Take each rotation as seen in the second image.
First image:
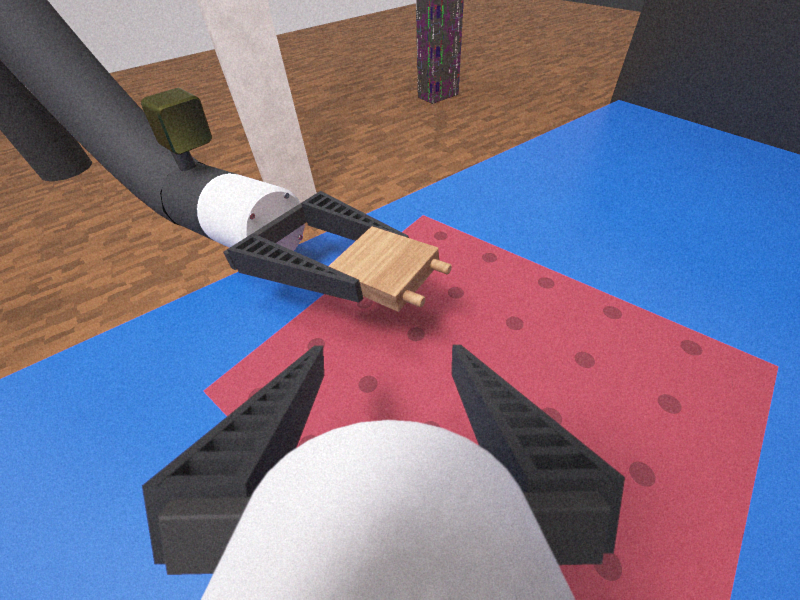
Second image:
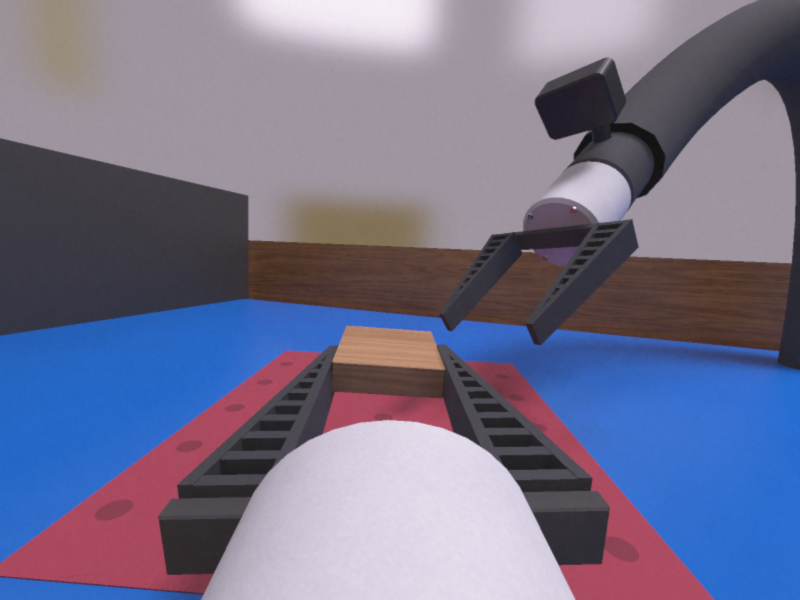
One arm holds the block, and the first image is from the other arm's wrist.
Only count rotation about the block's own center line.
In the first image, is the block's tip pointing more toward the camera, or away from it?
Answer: toward

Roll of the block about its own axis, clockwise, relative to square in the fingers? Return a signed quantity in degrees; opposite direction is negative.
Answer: 4.5
